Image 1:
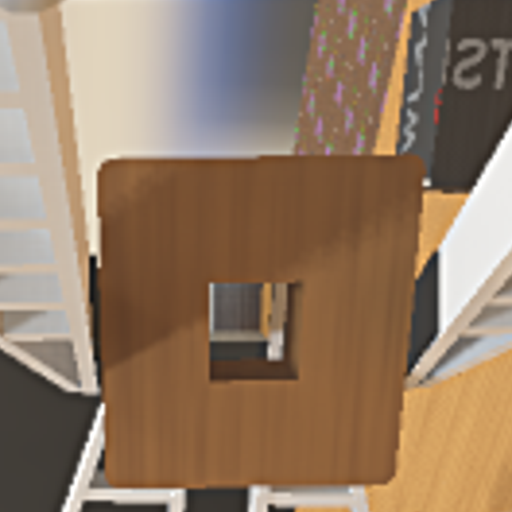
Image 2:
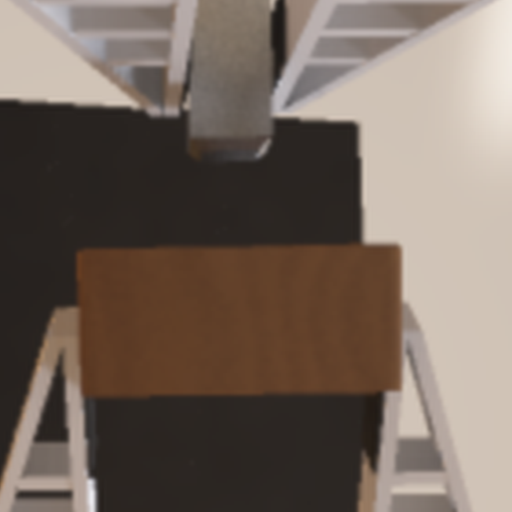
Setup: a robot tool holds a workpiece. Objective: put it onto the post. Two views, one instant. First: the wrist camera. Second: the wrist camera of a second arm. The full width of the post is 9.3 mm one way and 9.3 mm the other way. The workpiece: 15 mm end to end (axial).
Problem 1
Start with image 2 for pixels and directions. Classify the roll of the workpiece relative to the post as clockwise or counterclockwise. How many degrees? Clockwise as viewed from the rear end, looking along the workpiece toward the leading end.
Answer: 0.0°

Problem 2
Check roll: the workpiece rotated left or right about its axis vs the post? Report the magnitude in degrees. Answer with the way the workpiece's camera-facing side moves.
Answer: 0.0°
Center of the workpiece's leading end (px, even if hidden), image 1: [244, 316]
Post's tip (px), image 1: [236, 304]
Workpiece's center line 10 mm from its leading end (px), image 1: [251, 326]
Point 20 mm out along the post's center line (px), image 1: [249, 323]
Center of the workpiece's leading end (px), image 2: [230, 262]
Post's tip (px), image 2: [229, 156]
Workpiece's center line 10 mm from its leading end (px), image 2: [231, 345]
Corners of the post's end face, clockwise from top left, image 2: [201, 151], [260, 149], [255, 161], [199, 162]
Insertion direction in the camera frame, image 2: [-0.02, -1.00, -0.07]
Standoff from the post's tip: 12.5 mm
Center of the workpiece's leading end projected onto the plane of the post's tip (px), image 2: [229, 156]
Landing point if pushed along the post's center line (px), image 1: [236, 304]
